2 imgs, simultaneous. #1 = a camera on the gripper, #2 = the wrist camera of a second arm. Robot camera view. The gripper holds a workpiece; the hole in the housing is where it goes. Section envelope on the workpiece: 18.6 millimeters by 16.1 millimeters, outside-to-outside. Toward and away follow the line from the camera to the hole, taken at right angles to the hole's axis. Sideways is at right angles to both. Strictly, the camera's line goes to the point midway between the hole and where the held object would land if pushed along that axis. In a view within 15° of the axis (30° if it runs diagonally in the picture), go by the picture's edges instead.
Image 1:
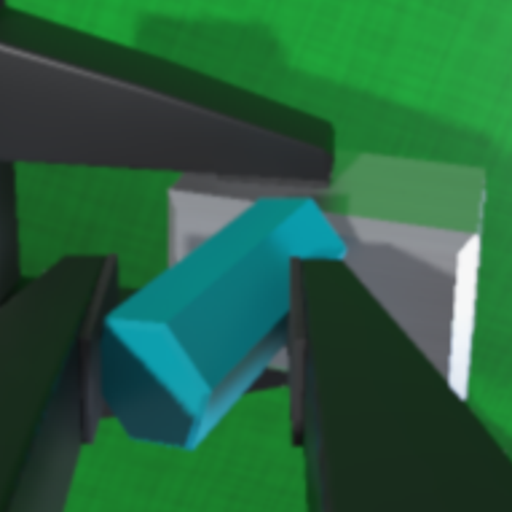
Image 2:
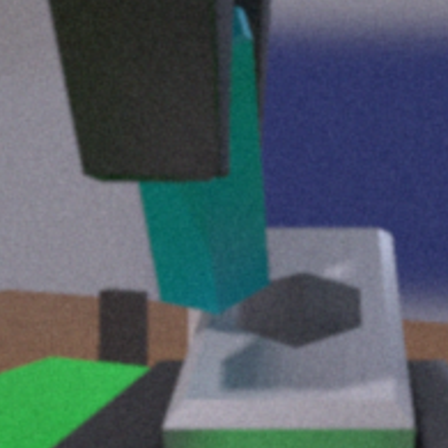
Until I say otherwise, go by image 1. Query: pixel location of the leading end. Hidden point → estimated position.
x=296, y=244

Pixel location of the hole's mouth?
x=294, y=300

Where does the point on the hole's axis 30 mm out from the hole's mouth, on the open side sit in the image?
x=239, y=415

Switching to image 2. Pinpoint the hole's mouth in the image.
x=299, y=306

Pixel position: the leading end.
x=213, y=275

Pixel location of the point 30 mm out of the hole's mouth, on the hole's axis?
x=295, y=119

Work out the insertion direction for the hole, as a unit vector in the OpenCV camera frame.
[0.00, 0.93, 0.36]

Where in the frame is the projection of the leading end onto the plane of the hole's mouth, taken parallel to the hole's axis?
x=215, y=302

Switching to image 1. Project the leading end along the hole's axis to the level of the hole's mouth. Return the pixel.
x=303, y=230

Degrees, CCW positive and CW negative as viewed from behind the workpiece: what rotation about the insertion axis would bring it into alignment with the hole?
-13°

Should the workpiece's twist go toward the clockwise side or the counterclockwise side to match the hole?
clockwise

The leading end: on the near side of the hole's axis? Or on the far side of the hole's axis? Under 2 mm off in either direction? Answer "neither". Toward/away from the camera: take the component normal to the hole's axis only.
Near side

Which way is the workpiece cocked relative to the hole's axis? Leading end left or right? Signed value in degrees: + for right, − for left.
11

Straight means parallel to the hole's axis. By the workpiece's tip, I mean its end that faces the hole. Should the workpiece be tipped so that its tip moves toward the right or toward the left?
Its tip should move toward the left.
